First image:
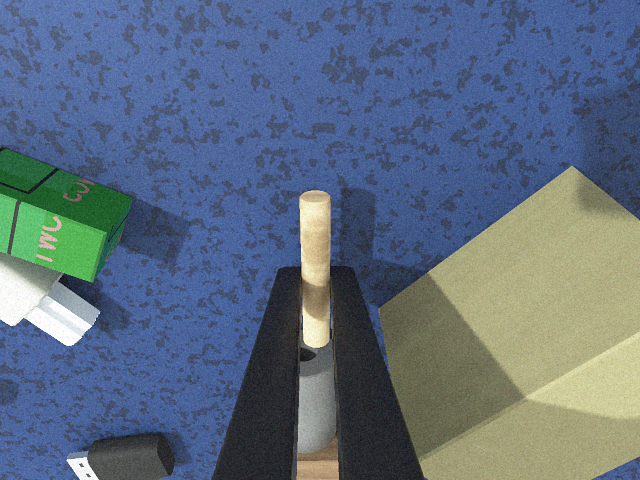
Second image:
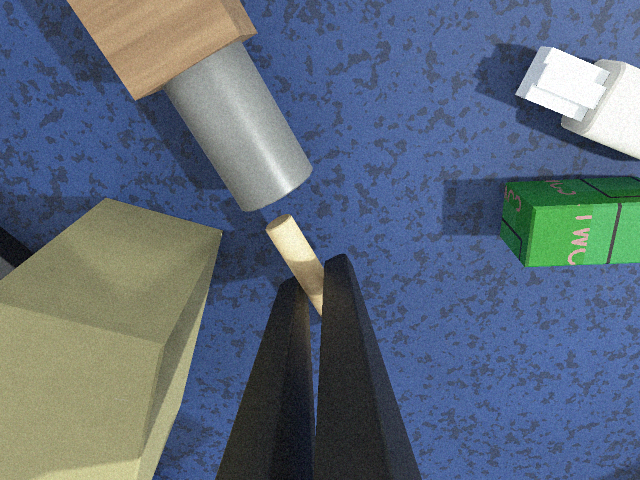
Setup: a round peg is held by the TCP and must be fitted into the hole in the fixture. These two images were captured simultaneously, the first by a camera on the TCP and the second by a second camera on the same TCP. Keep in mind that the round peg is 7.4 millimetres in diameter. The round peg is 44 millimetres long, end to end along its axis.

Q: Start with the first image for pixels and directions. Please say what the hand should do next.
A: Shift the round peg 3.7 mm left and 2.2 mm farther from the camera. Then slide it straight in.
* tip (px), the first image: [316, 339]
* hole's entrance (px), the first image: [303, 351]
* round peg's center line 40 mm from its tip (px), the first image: [315, 212]
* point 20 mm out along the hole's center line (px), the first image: [302, 296]
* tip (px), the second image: [277, 221]
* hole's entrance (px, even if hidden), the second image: [277, 189]
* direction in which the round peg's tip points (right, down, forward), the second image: [-0.48, -0.80, -0.35]
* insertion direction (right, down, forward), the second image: [-0.48, -0.80, -0.35]
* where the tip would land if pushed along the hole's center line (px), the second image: [263, 198]
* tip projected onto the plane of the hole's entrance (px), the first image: [316, 356]
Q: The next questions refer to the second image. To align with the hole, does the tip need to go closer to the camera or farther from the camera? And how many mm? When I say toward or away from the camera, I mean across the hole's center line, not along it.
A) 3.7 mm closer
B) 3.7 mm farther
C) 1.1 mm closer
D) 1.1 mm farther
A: D
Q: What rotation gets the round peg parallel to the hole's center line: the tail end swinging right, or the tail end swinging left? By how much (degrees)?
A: 0°
